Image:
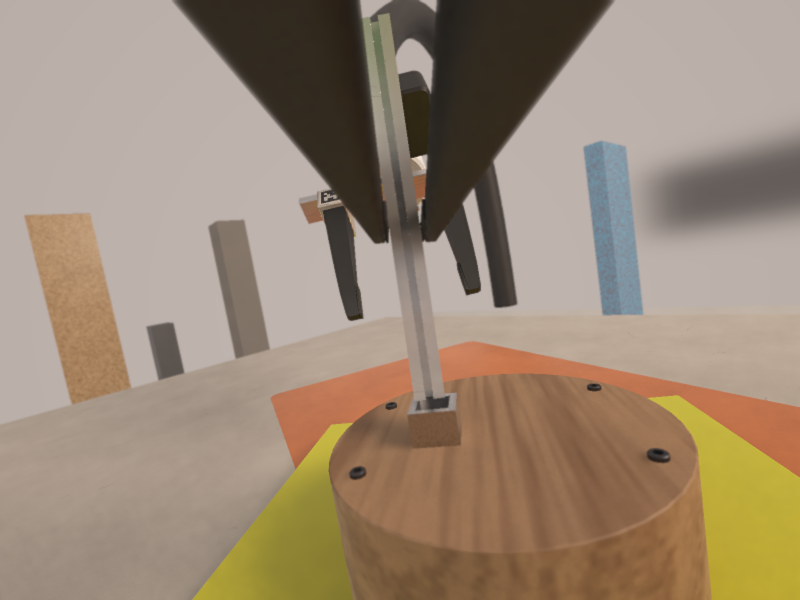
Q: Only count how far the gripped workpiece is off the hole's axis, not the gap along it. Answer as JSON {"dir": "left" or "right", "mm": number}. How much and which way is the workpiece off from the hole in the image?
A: {"dir": "left", "mm": 0.9}
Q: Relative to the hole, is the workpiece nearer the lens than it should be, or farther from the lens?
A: Farther
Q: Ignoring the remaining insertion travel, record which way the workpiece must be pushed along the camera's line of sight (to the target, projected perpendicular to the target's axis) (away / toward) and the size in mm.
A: Toward, 6.6 mm
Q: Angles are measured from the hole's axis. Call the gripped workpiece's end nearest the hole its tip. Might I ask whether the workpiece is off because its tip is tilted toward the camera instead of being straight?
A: Yes
